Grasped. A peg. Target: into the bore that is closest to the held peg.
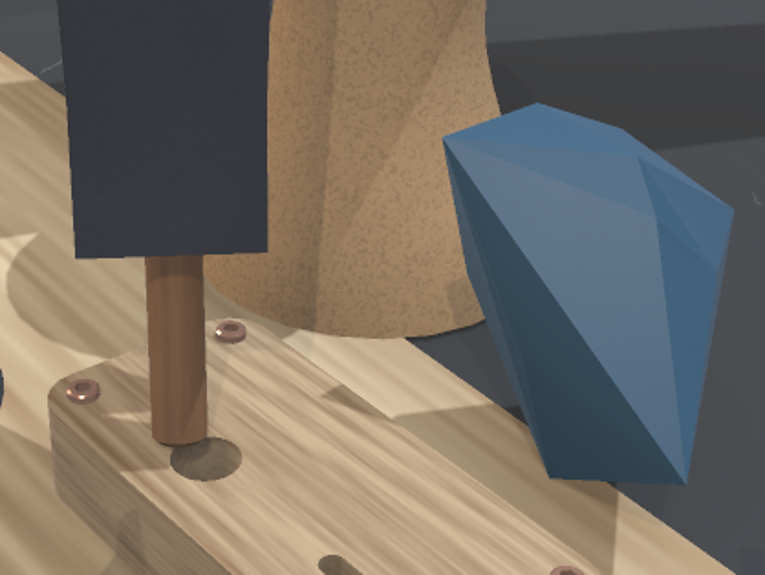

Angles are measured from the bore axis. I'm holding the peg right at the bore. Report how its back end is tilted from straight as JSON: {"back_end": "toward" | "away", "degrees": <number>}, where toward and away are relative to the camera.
{"back_end": "away", "degrees": 17}
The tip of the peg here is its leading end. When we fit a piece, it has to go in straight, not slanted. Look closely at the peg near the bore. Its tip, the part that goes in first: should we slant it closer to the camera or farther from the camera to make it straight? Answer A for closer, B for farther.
B
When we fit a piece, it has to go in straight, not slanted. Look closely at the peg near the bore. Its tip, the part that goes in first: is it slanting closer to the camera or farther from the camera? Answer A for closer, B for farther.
A
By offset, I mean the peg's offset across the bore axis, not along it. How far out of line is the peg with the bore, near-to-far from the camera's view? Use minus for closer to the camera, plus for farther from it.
+3.1 mm
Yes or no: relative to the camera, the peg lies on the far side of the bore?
Yes
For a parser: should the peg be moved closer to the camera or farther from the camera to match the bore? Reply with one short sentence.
It should be moved closer to the camera.
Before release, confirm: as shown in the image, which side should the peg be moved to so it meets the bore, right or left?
Right
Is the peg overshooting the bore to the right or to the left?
left
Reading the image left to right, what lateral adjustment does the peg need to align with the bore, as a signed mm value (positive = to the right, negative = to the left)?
+3.5 mm
